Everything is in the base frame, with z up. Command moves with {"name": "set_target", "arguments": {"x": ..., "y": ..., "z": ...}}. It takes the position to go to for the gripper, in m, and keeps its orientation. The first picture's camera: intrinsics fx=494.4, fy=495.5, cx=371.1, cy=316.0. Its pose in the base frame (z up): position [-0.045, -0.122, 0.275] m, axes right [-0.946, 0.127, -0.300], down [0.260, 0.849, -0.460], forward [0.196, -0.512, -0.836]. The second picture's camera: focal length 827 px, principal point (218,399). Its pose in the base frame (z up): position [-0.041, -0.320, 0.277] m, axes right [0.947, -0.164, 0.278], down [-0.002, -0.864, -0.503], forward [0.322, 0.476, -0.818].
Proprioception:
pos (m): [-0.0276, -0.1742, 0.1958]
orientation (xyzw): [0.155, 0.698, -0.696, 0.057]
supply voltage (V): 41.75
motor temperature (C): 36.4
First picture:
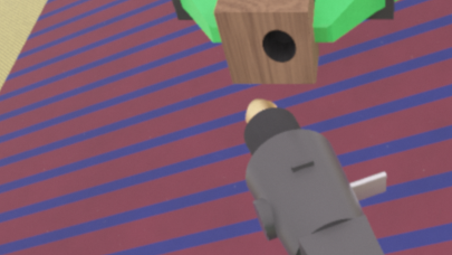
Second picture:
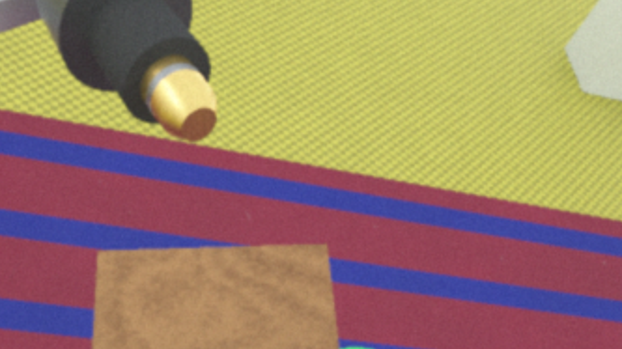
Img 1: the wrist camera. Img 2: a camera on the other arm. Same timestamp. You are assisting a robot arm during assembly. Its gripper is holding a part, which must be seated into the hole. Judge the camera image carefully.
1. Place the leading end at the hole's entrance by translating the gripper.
{"name": "set_target", "arguments": {"x": -0.0331, "y": -0.2020, "z": 0.1934}}
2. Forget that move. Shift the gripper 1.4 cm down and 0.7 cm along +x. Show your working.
Now at [-0.0276, -0.1742, 0.1958]
Move by [0.0070, 0.0000, -0.0140]
x: -0.0276 + 0.0070 = -0.0206
y: -0.1742 + 0.0000 = -0.1742
z: 0.1958 - 0.0140 = 0.1818
Answer: {"name": "set_target", "arguments": {"x": -0.0206, "y": -0.1742, "z": 0.1818}}
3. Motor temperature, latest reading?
36.4 C
